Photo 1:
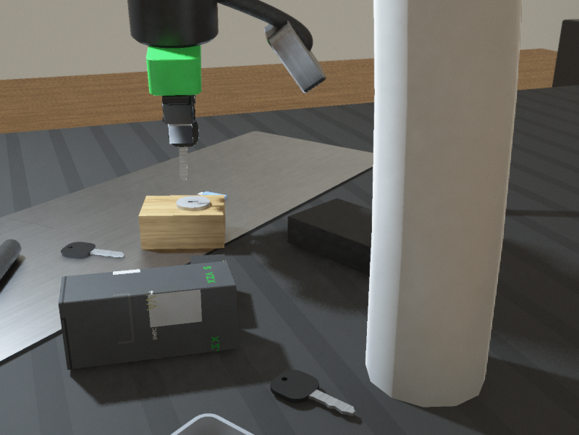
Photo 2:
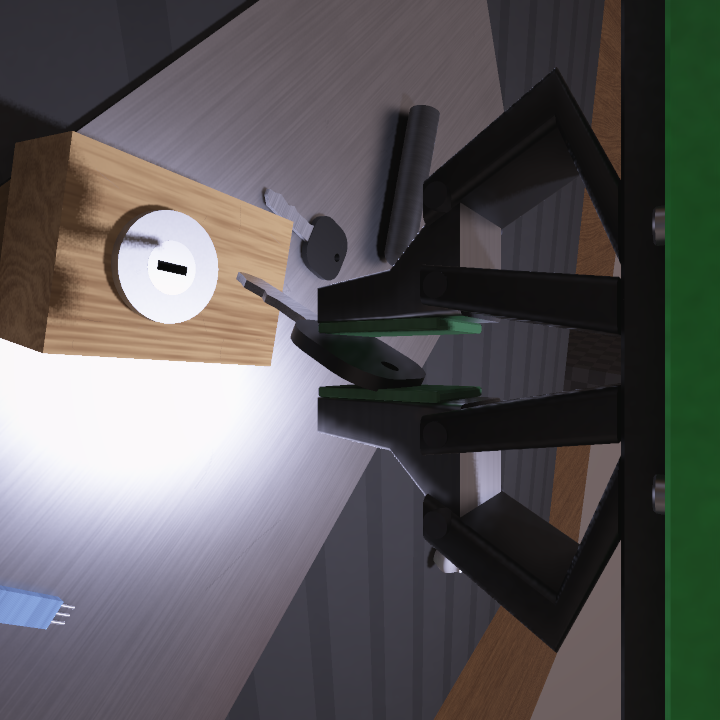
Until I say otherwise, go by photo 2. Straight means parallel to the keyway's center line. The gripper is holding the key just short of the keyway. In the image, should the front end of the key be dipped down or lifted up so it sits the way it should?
down
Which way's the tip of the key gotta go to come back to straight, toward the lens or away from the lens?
Toward
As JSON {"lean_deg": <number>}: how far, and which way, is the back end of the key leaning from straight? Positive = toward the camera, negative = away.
{"lean_deg": 2}
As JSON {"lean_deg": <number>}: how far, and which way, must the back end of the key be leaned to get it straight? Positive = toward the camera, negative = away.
{"lean_deg": -2}
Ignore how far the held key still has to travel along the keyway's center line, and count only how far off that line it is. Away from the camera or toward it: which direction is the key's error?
Away from the camera.
